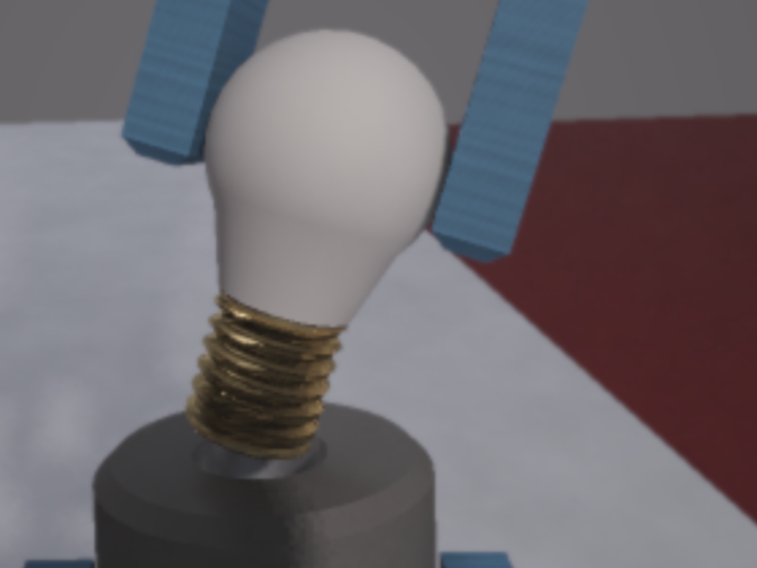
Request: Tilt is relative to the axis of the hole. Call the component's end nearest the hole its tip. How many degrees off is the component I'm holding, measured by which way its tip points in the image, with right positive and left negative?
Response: -17.5°
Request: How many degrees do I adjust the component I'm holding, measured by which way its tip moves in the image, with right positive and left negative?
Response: 17.5°
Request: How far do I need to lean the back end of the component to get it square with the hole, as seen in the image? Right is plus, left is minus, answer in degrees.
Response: -17.5°
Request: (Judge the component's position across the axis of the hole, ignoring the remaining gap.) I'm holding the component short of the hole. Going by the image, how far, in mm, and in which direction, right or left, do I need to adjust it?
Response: 1.1 mm, right
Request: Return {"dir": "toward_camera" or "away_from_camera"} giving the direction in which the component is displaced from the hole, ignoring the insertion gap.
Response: {"dir": "toward_camera"}
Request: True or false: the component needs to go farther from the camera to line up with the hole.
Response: True
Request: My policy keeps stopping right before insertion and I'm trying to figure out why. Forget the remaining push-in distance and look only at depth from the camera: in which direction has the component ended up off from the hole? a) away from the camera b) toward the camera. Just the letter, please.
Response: b
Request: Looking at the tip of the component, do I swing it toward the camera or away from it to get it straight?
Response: Toward
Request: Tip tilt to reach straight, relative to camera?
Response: 3.6° toward the camera.
